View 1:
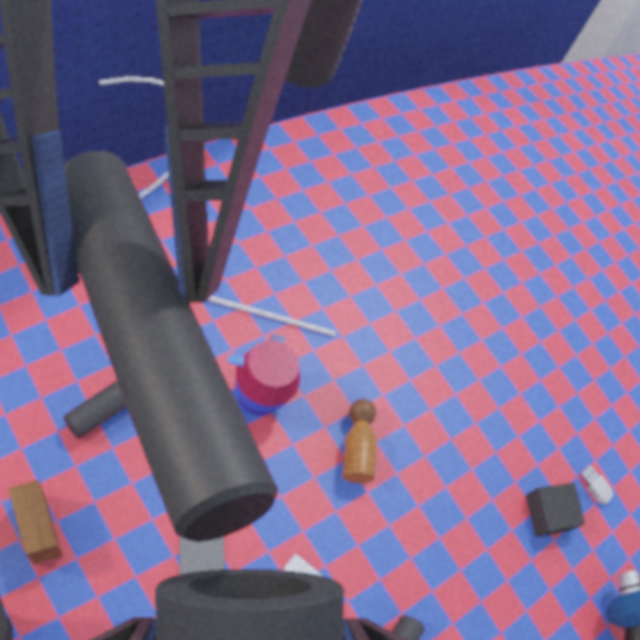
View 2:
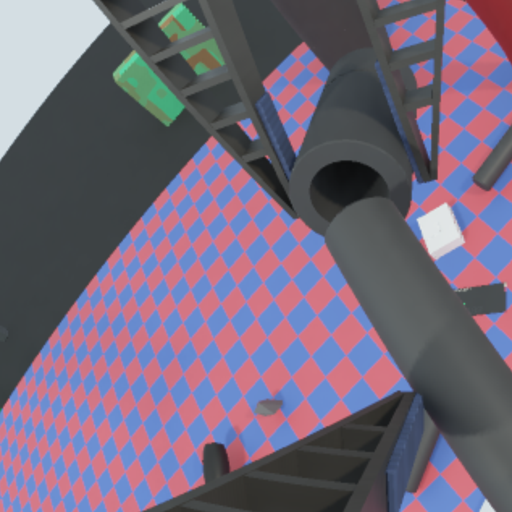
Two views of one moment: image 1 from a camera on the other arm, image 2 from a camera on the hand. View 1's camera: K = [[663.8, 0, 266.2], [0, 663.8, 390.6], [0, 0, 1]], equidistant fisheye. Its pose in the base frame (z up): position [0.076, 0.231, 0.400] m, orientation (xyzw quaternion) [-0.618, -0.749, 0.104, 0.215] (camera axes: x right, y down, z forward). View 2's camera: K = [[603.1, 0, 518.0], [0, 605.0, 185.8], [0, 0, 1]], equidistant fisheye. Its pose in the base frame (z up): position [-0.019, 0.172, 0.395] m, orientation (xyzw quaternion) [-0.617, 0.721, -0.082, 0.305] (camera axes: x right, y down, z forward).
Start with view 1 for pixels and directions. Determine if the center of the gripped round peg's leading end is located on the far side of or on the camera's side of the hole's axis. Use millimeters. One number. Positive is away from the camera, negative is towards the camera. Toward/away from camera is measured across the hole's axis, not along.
+1.0
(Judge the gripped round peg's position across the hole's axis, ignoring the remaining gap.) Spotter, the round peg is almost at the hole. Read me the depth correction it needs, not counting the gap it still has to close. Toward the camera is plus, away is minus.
+1.0 mm
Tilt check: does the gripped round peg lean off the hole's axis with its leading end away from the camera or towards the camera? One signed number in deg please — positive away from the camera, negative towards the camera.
-27.1
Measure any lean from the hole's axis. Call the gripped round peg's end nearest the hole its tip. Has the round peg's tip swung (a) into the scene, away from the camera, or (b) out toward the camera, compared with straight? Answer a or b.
b
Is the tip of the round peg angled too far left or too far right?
Too far right
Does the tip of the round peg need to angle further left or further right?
Further left
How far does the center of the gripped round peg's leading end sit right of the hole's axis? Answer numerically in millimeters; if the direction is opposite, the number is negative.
-3.2
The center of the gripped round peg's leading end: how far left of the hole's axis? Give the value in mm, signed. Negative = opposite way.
+3.2
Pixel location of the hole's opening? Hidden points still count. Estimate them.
(249, 585)
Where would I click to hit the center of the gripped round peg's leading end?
(230, 518)
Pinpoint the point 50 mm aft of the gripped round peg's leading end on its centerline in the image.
(135, 296)
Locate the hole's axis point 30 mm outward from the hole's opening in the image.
(250, 399)
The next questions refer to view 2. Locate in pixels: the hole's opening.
(349, 195)
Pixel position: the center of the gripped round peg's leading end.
(358, 222)
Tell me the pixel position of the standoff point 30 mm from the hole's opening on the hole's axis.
(333, 280)
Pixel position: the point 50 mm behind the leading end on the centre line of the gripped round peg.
(479, 406)
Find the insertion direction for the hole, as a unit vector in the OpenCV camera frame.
[-0.12, -0.55, 0.83]
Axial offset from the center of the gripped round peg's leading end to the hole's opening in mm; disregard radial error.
10.8 mm
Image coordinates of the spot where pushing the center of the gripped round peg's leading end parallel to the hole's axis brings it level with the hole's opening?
(362, 195)
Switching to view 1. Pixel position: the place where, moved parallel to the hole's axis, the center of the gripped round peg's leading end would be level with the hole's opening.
(230, 584)
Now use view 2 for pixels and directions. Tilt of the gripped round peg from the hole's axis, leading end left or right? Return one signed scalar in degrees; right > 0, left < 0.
-33.4
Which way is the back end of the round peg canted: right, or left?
It's canted right.
